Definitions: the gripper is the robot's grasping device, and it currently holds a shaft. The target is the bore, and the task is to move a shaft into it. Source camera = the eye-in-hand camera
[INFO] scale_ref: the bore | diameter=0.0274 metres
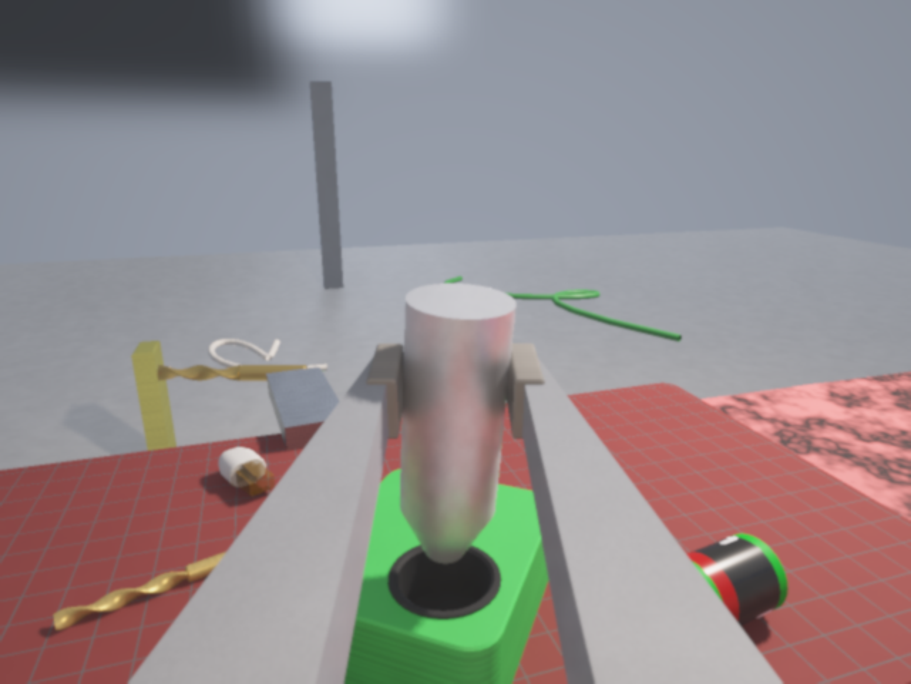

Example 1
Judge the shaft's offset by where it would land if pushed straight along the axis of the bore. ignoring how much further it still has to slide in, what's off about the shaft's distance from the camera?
it's too far
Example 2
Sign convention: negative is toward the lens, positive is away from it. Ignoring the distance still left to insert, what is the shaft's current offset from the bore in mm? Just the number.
1.2
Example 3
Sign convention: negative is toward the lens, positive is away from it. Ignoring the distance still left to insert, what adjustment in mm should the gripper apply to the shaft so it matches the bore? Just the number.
-1.2
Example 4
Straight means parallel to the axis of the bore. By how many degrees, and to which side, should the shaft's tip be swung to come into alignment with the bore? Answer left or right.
3 degrees, right
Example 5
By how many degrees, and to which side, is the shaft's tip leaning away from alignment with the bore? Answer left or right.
3 degrees, left
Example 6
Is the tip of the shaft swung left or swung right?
It's swung left.
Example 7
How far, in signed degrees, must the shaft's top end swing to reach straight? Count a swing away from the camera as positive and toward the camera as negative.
+4°
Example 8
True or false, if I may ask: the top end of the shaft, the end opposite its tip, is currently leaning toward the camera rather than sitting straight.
True
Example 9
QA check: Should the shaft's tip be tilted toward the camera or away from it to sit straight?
The tip should be tilted 4° toward the camera.
